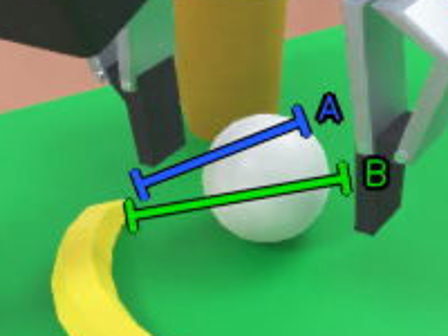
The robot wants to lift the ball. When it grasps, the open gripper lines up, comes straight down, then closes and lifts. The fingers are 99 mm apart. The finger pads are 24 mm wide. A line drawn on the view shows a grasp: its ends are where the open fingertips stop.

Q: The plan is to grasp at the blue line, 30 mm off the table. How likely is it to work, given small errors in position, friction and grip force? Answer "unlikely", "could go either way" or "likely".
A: unlikely
